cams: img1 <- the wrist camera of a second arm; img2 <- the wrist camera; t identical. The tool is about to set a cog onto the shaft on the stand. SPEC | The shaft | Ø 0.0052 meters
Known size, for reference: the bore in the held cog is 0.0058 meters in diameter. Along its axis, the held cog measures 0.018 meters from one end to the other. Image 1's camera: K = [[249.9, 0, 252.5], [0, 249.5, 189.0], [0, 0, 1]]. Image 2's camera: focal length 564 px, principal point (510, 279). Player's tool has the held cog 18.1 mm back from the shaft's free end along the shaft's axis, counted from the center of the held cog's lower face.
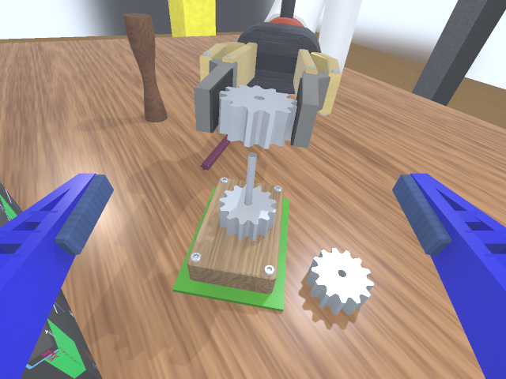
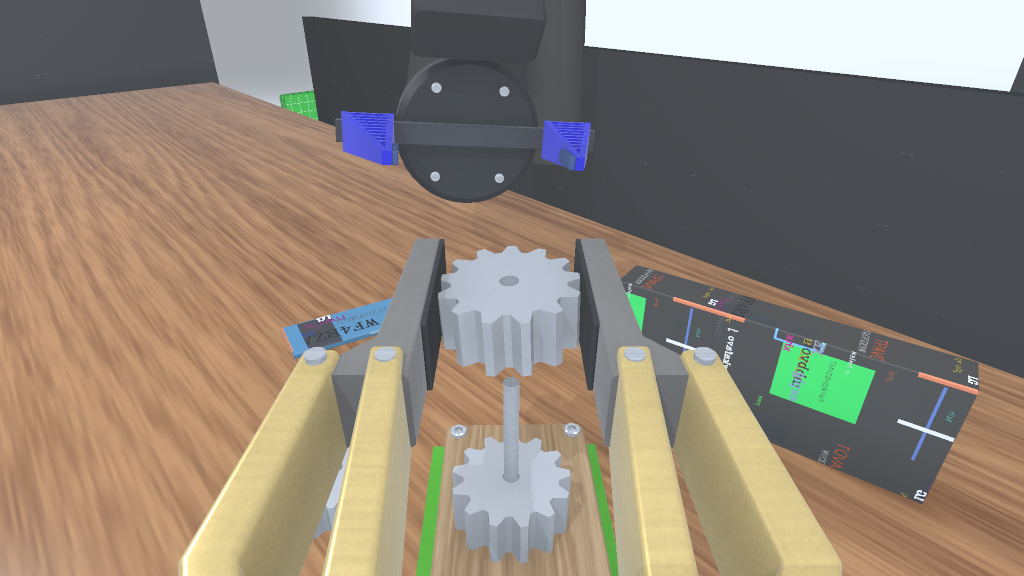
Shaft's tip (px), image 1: (252, 154)
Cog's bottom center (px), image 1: (254, 129)
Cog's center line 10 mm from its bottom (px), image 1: (257, 112)
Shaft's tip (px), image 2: (511, 382)
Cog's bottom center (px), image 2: (511, 330)
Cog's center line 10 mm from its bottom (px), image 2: (510, 303)
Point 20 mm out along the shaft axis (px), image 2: (511, 329)
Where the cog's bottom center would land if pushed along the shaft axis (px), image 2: (511, 378)
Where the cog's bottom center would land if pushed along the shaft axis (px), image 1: (252, 156)
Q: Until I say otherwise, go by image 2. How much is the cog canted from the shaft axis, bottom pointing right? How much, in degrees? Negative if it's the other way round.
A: 2
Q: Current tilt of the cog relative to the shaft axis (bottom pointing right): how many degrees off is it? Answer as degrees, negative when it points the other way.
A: 2
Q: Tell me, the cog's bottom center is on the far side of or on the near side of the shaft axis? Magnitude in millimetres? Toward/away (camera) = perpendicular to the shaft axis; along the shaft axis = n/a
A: 2.0 mm to the far side
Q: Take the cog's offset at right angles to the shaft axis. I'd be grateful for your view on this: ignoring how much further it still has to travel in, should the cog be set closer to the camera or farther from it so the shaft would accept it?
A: closer
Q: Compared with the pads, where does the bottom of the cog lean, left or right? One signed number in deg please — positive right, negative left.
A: 2
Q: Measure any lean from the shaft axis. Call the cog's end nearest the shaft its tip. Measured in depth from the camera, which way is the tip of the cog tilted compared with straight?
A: Away from the camera
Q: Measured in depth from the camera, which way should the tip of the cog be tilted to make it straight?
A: Toward the camera
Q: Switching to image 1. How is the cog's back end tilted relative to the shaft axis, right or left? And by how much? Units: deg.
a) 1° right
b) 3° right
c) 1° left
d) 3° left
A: b
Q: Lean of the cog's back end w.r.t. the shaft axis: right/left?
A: Right
